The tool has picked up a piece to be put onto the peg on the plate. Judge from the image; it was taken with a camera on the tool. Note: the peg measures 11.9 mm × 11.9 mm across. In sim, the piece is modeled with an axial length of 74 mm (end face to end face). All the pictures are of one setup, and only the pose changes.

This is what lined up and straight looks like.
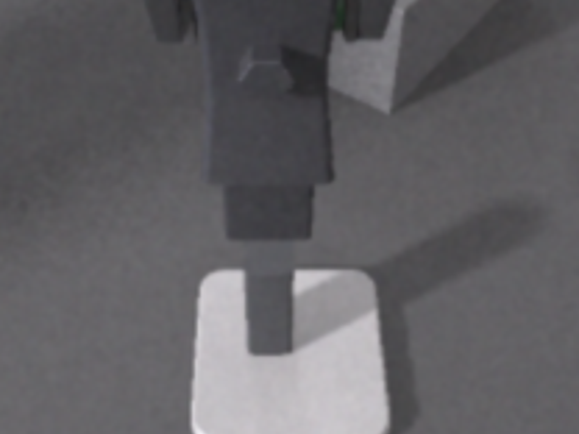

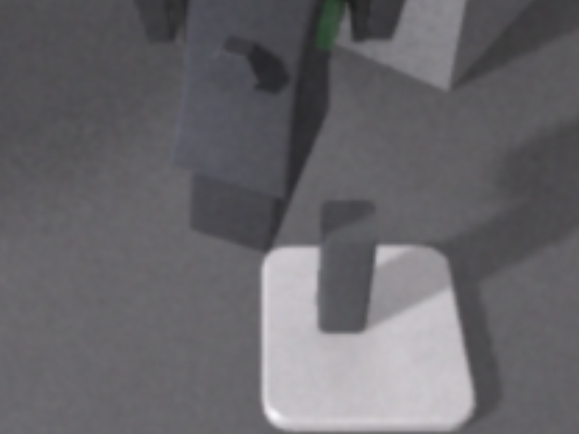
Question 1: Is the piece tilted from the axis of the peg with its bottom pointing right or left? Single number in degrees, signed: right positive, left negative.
-6
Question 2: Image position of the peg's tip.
[349, 220]
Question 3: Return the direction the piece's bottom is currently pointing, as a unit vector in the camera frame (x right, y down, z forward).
[-0.09, 0.70, 0.70]

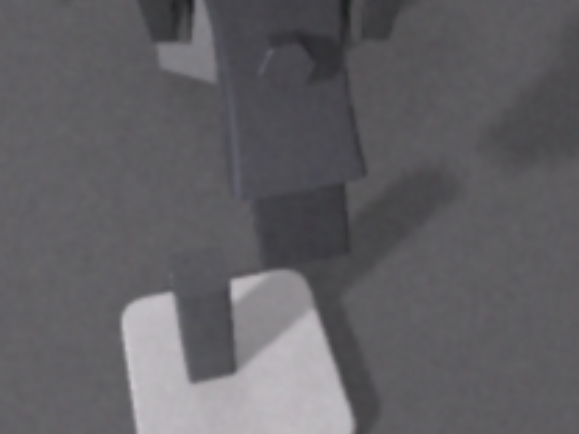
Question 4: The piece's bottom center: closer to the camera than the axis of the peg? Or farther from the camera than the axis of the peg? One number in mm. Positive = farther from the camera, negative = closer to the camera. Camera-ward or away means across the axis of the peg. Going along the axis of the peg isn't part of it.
5.4
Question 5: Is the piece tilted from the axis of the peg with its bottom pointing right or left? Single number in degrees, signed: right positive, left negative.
6
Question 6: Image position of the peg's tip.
[198, 271]
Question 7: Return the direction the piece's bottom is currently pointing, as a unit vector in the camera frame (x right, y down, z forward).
[0.13, 0.79, 0.61]

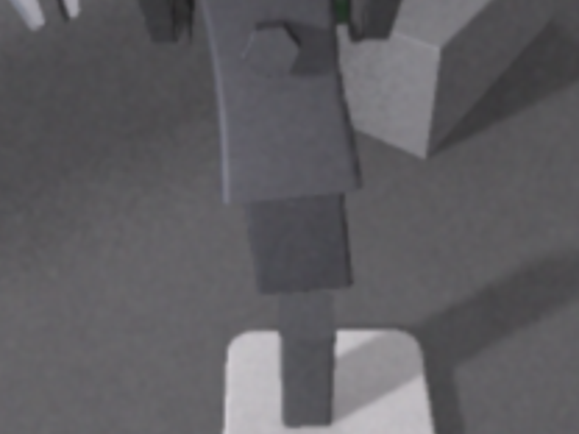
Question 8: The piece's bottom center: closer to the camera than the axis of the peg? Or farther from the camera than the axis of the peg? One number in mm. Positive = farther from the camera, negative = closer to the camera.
2.6
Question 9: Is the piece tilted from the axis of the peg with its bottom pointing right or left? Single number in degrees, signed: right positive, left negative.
6
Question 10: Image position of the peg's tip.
[306, 315]
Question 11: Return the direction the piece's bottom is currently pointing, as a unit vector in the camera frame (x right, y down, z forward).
[0.14, 0.89, 0.44]

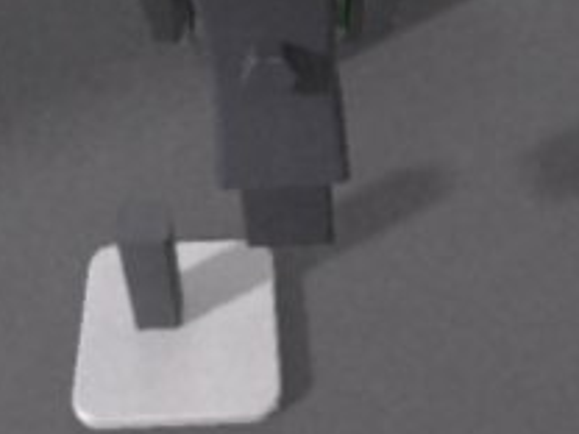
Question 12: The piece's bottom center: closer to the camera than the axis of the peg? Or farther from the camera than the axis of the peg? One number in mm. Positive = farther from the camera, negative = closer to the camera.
-4.9
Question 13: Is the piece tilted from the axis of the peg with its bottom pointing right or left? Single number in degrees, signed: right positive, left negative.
4
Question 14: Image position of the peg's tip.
[143, 220]
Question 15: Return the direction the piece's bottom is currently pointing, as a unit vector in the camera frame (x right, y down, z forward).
[0.10, 0.72, 0.69]

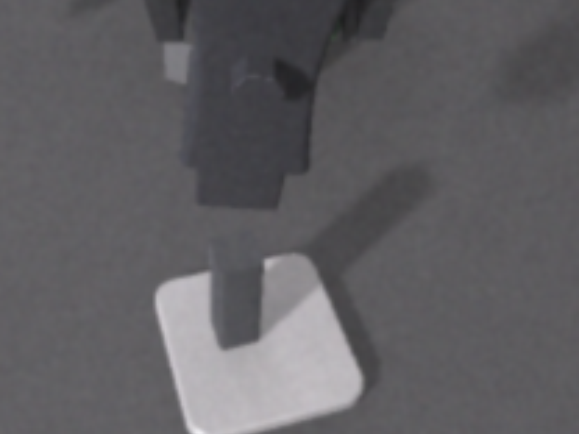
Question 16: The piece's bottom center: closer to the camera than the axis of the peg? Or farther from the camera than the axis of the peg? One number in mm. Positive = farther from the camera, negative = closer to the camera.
-0.1
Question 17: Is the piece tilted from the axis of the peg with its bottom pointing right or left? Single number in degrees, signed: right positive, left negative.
-4
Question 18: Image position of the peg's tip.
[236, 250]
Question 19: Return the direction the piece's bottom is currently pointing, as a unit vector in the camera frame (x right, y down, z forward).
[-0.09, 0.55, 0.83]

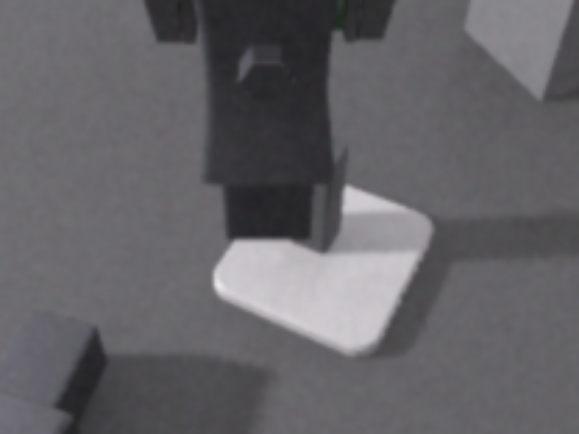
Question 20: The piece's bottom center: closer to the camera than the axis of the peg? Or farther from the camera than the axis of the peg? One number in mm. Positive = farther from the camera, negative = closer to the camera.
-31.4
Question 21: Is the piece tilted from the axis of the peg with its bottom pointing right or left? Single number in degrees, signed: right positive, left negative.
0
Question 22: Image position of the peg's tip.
[320, 146]
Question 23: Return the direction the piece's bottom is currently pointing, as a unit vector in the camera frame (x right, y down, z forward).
[0.02, 0.69, 0.72]

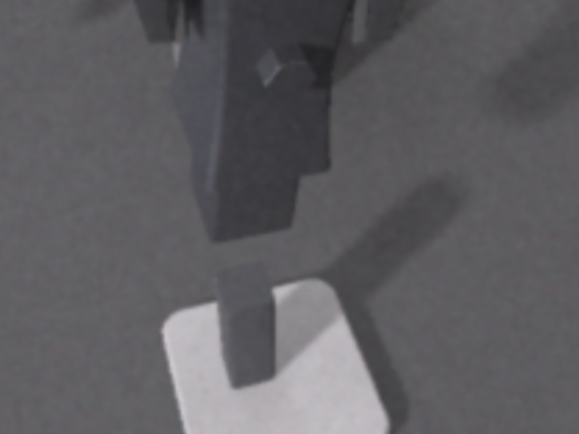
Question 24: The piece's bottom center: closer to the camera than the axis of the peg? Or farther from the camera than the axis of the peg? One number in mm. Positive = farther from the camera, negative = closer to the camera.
9.1
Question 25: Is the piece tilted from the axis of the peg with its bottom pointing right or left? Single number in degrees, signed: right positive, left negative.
-5
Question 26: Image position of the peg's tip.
[244, 285]
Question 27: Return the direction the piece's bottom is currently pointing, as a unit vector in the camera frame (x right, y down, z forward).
[-0.07, 0.68, 0.73]
